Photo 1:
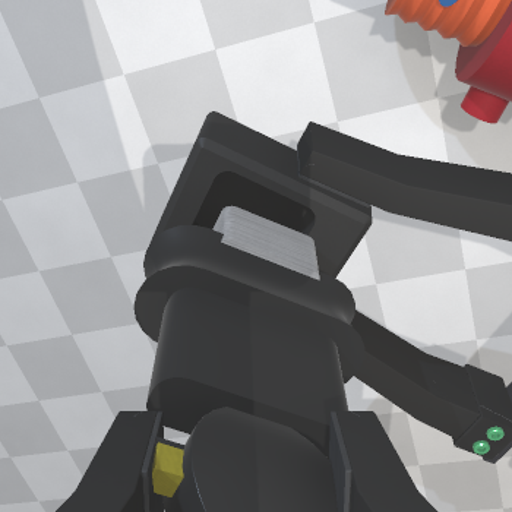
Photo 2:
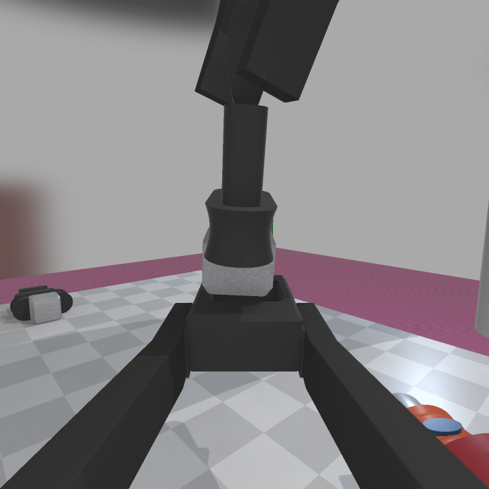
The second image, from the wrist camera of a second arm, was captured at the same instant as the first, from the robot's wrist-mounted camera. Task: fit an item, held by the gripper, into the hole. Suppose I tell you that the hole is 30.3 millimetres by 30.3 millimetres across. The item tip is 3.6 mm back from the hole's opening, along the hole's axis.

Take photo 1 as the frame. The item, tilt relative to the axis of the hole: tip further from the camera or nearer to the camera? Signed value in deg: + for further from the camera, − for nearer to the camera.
1.4

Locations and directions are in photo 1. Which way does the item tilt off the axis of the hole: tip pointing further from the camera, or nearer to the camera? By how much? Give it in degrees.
further, 1.4°

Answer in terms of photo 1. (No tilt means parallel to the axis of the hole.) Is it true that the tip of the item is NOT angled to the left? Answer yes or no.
no

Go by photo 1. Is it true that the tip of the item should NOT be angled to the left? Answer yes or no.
yes

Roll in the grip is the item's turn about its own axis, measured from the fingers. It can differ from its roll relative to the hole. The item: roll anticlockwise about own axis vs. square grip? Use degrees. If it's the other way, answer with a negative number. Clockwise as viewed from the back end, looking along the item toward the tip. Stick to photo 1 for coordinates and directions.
-24.4

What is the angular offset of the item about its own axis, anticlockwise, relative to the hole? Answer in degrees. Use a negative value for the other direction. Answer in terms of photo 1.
0.4

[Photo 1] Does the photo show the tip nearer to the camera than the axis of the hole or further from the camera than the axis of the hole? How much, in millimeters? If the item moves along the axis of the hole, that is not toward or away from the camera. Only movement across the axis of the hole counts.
further, 4 mm

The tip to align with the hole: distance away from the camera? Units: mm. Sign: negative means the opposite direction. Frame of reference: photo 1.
-4
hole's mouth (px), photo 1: [248, 232]
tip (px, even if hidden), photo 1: [251, 254]
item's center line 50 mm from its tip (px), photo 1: [252, 372]
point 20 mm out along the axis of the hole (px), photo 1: [239, 271]
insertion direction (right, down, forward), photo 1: [0.11, -0.57, 0.81]
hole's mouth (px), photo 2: [246, 289]
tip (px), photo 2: [237, 283]
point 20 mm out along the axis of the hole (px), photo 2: [246, 243]
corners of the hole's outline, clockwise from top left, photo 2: [214, 278], [277, 278], [285, 301], [207, 301]
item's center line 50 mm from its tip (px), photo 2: [243, 160]
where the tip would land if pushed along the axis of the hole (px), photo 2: [237, 291]
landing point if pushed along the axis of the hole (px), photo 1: [252, 247]

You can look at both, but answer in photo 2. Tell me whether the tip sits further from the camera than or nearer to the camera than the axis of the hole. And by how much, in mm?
nearer, 3 mm
